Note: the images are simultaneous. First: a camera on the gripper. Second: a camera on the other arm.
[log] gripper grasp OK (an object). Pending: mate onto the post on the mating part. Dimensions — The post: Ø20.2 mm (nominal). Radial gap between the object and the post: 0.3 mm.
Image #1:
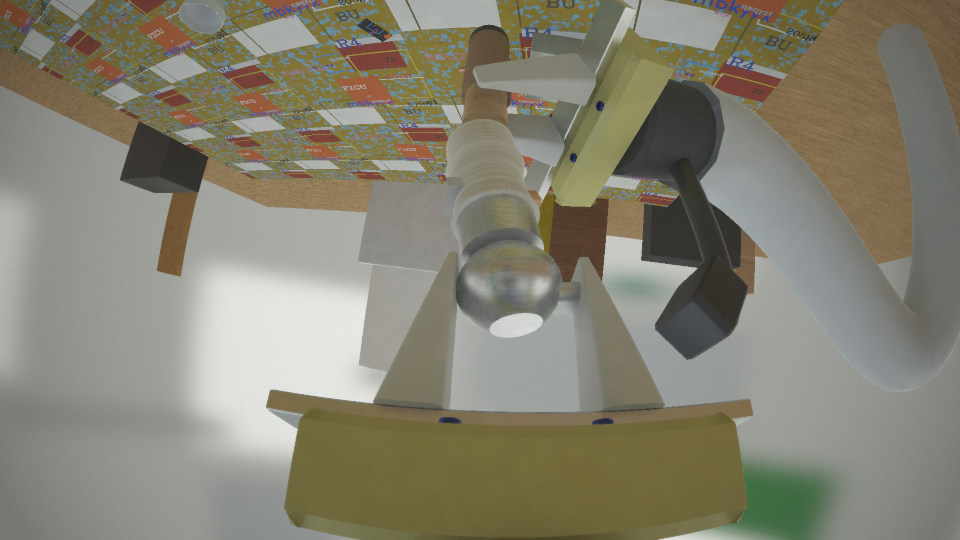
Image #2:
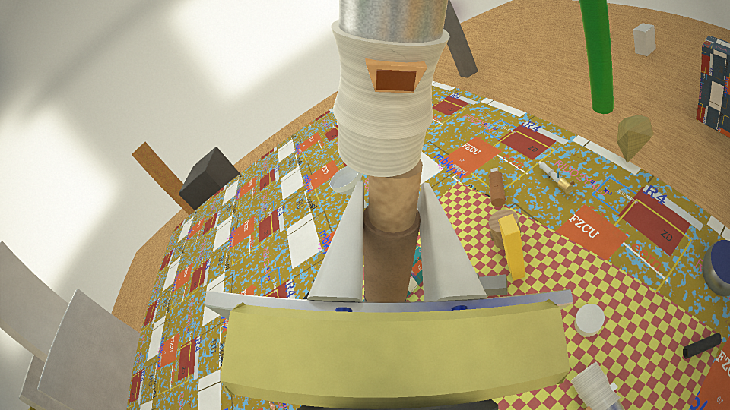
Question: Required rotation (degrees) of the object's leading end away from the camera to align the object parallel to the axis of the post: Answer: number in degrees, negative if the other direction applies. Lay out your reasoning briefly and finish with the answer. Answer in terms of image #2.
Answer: If it were straight, the object would be seen about 60° from end-on
It's seen about 51° from end-on
Its back end leans 60 - 51 = 9° closer to the camera, so its leading end points farther from the camera
Final answer: -9
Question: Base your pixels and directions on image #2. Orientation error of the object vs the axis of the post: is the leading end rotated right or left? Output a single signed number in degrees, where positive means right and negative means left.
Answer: -4
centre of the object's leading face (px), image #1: [480, 146]
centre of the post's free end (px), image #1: [484, 128]
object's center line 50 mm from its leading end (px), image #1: [498, 233]
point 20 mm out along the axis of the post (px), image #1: [483, 157]
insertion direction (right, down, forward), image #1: [0.04, -0.84, 0.55]
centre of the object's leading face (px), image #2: [379, 148]
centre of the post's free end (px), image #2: [395, 162]
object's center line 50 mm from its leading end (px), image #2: [392, 8]
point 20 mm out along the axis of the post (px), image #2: [398, 113]
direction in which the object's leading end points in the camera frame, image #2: [-0.04, 0.64, 0.77]
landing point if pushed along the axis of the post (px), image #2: [379, 162]
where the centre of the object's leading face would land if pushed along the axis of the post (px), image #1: [480, 138]
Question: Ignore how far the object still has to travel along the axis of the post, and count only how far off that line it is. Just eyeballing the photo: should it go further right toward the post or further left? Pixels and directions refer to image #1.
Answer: It should go further right.
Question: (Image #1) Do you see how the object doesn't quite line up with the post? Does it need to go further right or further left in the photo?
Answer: It needs to go further right.
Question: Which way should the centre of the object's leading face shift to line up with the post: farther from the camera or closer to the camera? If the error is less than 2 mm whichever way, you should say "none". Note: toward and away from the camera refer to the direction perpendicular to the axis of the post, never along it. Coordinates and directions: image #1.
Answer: closer
